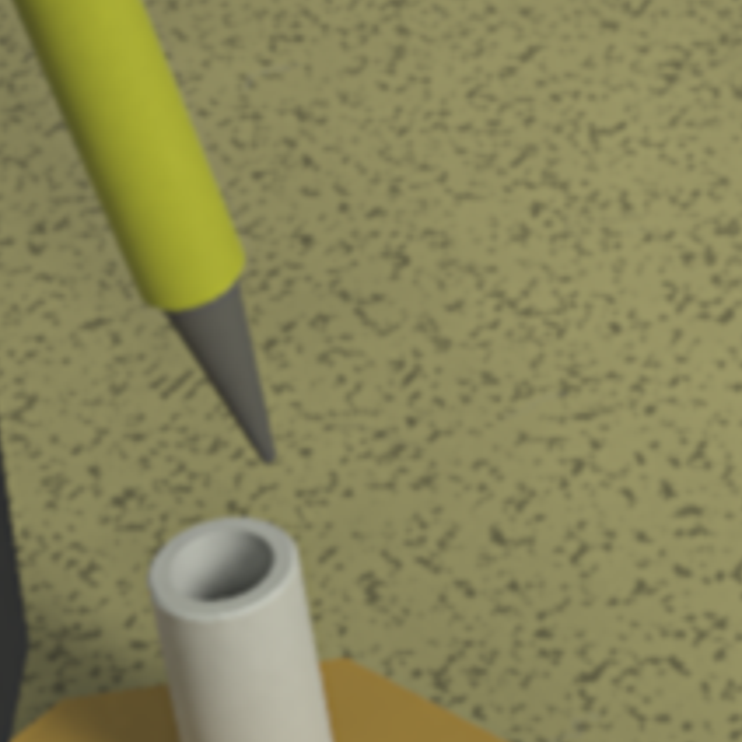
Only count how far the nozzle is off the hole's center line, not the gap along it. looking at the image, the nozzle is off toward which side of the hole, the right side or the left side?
the right side

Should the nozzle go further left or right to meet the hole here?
left

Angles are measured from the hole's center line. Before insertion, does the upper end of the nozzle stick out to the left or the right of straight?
left

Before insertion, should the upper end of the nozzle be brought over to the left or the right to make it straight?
right

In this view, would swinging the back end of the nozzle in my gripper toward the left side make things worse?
Yes

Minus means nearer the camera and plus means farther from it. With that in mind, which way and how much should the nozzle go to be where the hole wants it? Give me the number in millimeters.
-12 mm

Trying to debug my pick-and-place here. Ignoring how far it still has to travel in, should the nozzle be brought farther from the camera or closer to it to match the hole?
Closer
